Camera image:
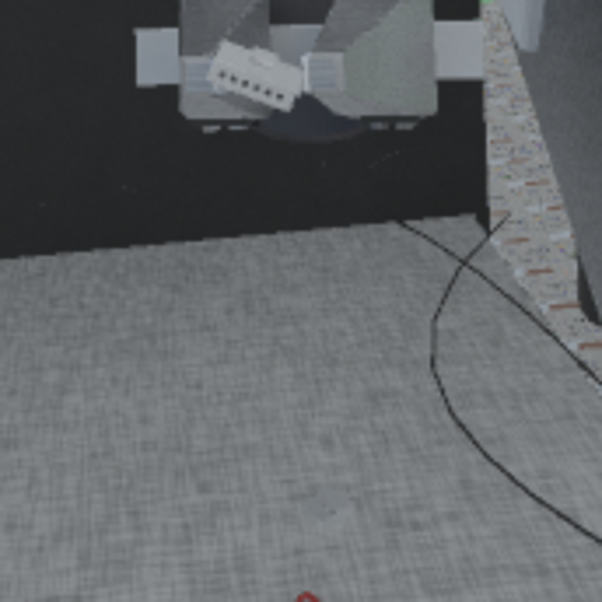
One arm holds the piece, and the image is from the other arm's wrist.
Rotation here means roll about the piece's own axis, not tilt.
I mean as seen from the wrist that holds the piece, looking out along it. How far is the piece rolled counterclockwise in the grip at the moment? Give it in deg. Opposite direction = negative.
22
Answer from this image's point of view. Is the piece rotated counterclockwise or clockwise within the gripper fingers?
Clockwise
